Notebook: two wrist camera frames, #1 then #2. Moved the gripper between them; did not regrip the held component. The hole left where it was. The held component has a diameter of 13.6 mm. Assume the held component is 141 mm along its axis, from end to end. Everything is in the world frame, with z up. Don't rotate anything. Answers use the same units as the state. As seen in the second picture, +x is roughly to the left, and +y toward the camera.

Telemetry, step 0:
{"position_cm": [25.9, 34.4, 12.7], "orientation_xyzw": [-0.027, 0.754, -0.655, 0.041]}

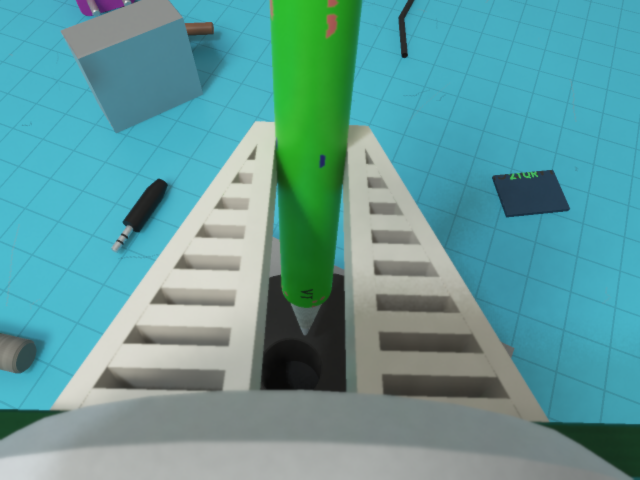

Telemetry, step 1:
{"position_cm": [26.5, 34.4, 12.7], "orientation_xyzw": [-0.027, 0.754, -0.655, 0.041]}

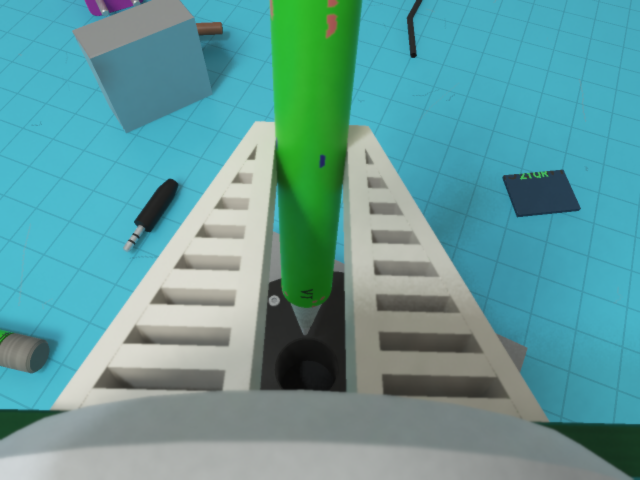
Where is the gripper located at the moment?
[26.5, 34.4, 12.7]

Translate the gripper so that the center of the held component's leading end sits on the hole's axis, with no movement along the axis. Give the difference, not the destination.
[-0.1, 0.8, 0.0]
